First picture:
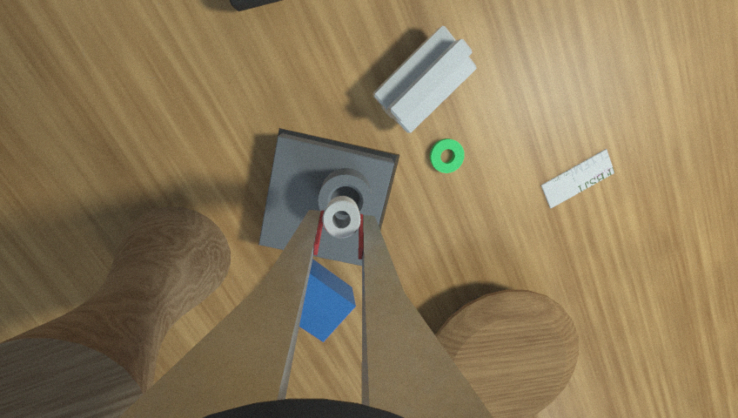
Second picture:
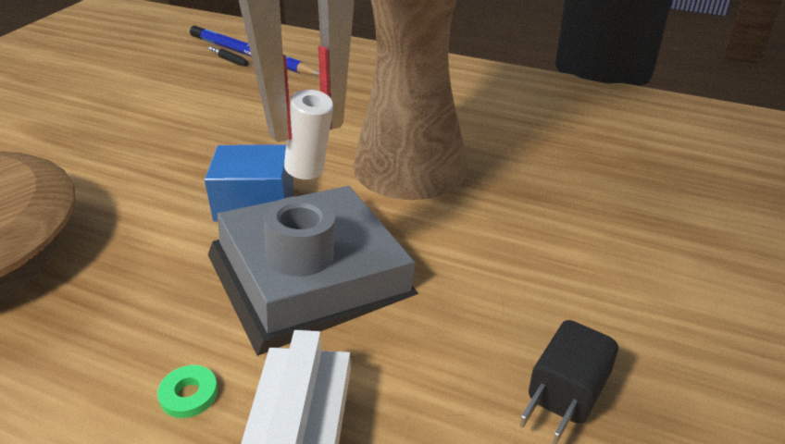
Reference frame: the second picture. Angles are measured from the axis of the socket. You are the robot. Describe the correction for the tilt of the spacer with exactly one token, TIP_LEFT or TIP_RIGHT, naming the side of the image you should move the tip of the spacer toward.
TIP_RIGHT

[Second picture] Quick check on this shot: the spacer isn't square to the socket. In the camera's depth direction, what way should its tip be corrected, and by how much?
Toward the camera, 9.0°

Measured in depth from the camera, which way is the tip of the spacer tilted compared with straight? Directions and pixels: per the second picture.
Away from the camera

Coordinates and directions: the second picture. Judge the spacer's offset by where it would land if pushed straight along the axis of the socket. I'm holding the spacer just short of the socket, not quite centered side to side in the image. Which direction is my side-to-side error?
Rightward.

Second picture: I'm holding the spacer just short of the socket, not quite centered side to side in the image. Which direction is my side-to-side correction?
Leftward.
